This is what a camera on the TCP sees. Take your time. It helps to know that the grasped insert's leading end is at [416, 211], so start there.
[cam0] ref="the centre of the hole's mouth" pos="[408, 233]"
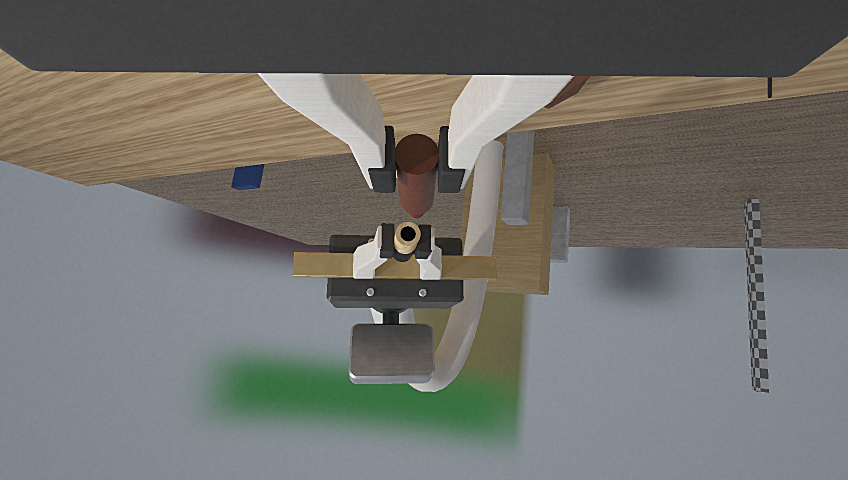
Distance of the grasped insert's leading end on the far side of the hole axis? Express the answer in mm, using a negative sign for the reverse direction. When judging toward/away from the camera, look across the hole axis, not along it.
+3.9

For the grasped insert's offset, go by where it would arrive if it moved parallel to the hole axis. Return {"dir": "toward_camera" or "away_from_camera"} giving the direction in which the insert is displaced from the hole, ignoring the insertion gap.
{"dir": "away_from_camera"}

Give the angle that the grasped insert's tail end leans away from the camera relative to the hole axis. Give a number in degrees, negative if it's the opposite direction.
-2

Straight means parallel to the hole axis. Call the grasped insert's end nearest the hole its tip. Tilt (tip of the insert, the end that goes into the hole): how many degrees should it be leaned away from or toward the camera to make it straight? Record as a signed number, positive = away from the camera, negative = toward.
-2°

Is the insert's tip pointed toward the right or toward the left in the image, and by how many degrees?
Toward the right, 5°

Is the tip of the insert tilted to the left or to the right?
The tip is tilted to the right.

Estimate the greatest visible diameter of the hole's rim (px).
15 px

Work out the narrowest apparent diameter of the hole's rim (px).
14 px

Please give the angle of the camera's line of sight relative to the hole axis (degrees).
16°

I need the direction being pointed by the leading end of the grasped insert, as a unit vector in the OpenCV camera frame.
[-0.02, 0.24, 0.97]

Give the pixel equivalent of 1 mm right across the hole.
2.2

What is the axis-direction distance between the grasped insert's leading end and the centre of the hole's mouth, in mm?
22.4 mm

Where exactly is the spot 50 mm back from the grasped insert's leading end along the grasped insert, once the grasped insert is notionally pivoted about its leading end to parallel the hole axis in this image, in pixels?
[433, 158]

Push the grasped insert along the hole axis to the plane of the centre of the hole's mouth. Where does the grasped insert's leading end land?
[411, 226]
